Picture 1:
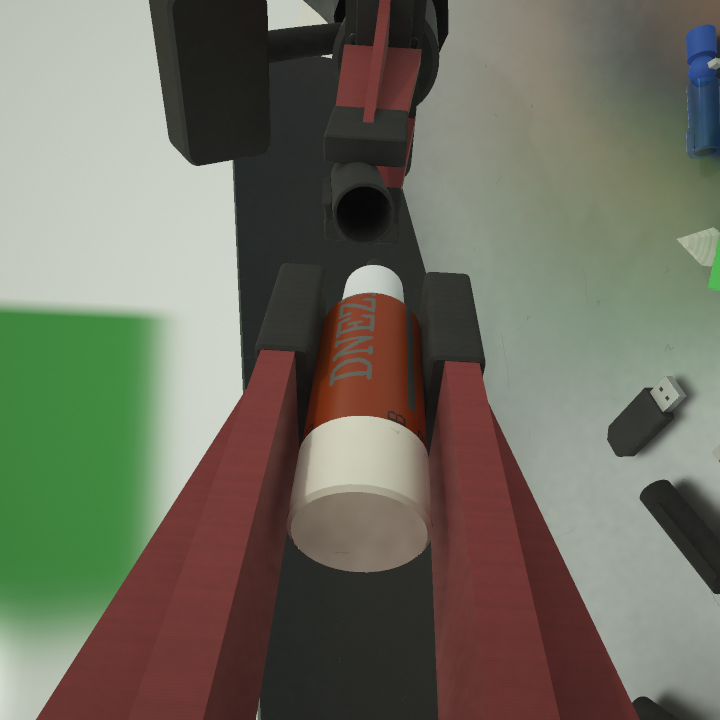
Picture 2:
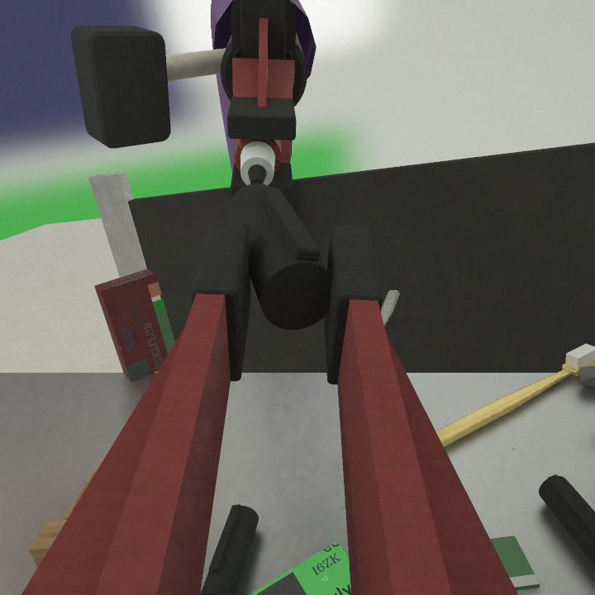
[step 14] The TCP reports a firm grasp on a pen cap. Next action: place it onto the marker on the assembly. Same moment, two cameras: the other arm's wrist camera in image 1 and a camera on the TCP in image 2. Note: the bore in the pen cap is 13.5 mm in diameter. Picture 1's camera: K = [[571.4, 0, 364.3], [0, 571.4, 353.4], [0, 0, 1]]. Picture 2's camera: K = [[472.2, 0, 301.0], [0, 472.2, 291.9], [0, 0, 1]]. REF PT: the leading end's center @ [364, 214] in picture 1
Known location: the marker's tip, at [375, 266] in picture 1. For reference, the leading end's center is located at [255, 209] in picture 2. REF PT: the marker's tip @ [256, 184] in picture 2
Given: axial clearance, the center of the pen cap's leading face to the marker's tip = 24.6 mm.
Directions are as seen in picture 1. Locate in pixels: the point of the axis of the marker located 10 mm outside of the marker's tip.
[376, 243]

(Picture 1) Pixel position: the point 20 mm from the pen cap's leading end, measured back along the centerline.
[359, 197]

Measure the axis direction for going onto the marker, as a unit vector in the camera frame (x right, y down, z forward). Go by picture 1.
[-0.05, 0.62, -0.78]

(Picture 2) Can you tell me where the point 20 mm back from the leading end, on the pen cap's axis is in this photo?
[270, 239]

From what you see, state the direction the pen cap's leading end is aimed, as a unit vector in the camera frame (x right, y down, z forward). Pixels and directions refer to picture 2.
[-0.26, -0.51, 0.82]

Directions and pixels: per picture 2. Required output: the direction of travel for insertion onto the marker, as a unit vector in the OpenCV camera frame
[-0.06, -0.60, 0.80]

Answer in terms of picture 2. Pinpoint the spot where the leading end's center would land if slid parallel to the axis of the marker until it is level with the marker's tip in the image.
[257, 174]

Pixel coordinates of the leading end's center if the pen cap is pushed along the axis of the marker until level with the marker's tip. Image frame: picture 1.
[358, 266]

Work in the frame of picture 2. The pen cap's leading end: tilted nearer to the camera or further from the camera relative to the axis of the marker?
Further

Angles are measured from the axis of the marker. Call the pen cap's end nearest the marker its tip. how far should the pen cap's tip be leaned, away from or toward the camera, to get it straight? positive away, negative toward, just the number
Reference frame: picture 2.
-6°

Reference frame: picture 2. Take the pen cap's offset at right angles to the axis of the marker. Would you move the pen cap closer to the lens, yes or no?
No

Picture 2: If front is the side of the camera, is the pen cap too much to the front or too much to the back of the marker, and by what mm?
Too much to the front, 3.5 mm.

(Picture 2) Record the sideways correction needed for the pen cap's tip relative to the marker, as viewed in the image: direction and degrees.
Right, 11°

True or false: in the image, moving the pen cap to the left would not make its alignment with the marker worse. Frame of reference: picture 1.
False

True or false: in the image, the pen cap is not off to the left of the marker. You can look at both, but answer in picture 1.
False
